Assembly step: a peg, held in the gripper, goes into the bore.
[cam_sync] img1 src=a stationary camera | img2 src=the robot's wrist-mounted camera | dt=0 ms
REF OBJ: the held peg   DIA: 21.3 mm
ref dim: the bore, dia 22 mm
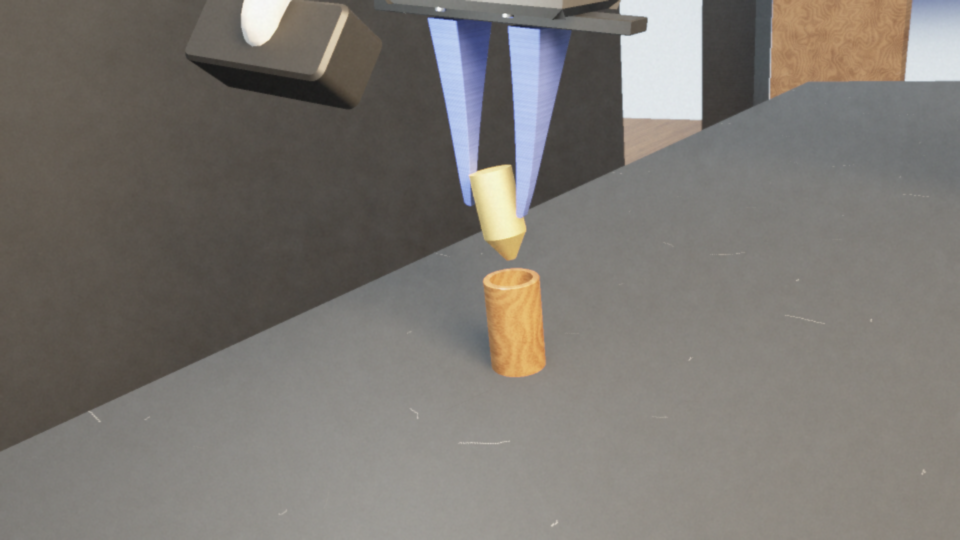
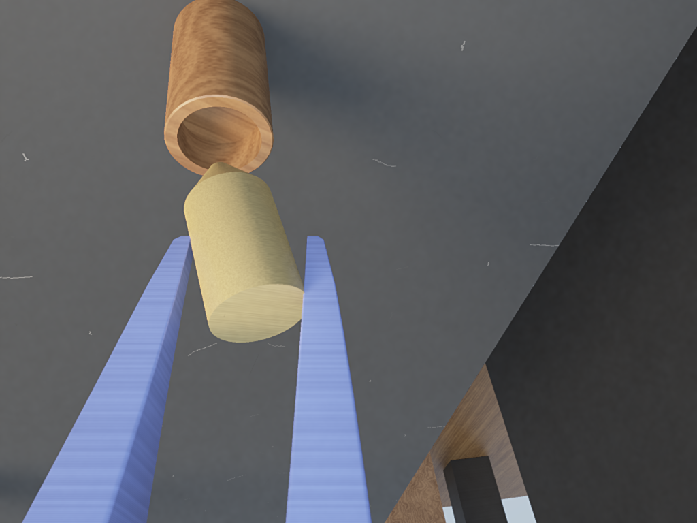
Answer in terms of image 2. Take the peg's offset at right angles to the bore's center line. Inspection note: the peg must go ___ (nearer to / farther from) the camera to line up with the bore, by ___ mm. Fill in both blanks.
Nearer to, 0.9 mm

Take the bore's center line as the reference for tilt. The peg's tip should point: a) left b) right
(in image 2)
b
